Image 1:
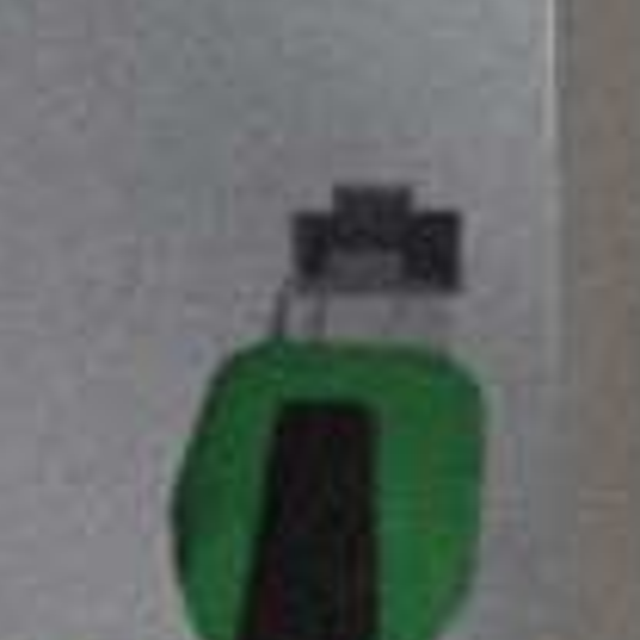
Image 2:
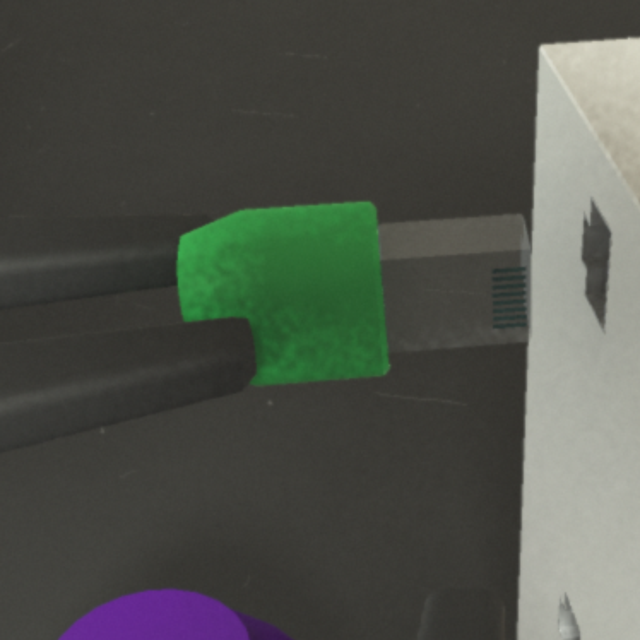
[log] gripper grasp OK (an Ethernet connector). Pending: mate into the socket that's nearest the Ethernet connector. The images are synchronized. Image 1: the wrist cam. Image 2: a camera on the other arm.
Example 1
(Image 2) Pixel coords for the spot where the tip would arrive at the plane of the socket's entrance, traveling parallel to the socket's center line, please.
(599,270)

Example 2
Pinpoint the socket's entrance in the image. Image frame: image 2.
(598,264)

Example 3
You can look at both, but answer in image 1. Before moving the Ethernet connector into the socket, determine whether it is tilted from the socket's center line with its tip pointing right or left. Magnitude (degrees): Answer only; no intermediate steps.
Right, 3 degrees

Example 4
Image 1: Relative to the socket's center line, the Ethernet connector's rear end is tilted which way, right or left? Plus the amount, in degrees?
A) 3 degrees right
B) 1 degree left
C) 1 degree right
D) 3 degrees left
D

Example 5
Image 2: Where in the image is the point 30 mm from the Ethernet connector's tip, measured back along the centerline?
(234,300)

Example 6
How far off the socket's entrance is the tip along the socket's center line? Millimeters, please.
8 mm

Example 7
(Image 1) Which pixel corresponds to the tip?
(368,321)

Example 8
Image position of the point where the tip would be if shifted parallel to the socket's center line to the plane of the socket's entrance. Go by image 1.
(373,262)

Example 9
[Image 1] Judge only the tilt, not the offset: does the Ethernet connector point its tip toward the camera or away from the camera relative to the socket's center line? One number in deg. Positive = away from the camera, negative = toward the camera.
+6

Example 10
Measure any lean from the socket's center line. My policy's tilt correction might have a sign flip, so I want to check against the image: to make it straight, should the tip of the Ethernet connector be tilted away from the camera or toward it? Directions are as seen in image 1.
The tip should be tilted toward the camera.

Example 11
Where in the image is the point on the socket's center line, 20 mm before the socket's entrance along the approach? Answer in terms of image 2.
(410,285)

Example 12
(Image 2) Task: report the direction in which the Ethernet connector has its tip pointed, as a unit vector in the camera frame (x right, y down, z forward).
[0.99, -0.08, 0.11]

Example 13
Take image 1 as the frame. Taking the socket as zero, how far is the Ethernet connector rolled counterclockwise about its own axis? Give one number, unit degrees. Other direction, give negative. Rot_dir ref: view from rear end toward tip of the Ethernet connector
-2

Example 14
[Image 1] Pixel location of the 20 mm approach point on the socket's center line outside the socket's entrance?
(362,415)

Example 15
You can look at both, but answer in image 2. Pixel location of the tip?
(527,278)

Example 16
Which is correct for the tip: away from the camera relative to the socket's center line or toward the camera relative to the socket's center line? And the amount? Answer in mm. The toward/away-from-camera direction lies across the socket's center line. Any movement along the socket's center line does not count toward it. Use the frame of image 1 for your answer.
Away, 1 mm

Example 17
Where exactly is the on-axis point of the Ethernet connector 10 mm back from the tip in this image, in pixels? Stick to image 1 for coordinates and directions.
(354,389)

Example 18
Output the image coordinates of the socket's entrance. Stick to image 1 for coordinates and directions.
(376,254)
